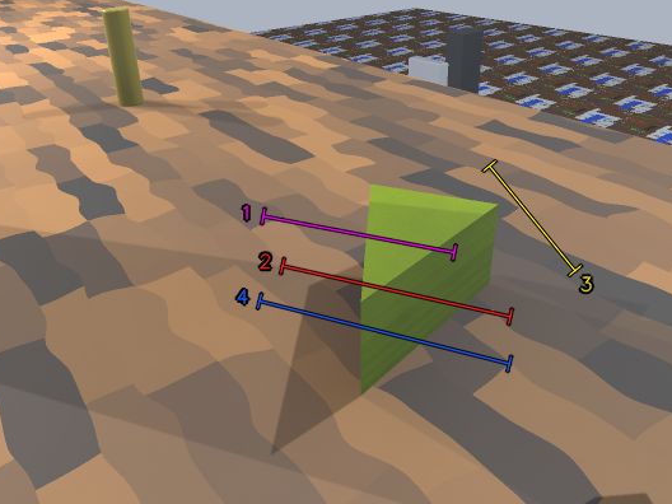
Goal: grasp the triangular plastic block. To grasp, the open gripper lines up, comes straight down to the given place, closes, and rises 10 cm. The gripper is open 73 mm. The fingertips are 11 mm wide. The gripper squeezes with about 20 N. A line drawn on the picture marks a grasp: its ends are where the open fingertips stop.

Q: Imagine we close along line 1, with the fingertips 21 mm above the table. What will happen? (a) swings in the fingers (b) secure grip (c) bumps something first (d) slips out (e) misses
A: c
